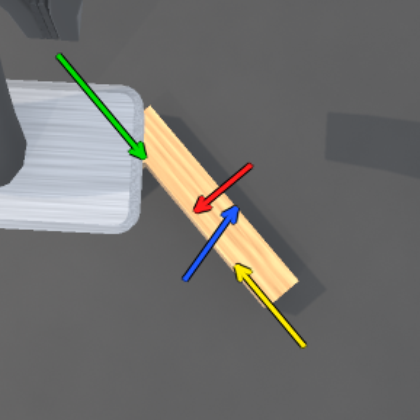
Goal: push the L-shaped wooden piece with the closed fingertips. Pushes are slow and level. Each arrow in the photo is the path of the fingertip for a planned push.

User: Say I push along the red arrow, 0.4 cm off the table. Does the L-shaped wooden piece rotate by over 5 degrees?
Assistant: Yes.
